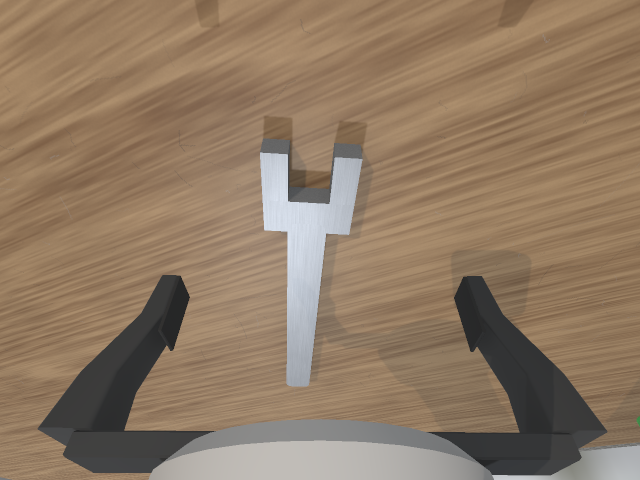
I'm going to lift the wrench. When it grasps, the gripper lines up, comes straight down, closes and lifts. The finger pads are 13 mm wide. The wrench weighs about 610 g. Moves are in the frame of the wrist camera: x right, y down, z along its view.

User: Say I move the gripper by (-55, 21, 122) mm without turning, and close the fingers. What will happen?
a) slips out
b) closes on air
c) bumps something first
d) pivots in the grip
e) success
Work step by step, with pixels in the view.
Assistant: Open fingertips: (171, 293) and (312, 294)
Their height above the table: 5 mm
Way in: a finger hits the wrench at (312, 308).
Answer: c

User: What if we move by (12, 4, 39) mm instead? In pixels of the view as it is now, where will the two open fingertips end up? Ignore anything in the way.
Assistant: (241, 284) and (451, 285)

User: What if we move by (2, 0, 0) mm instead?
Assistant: (190, 286) and (462, 287)
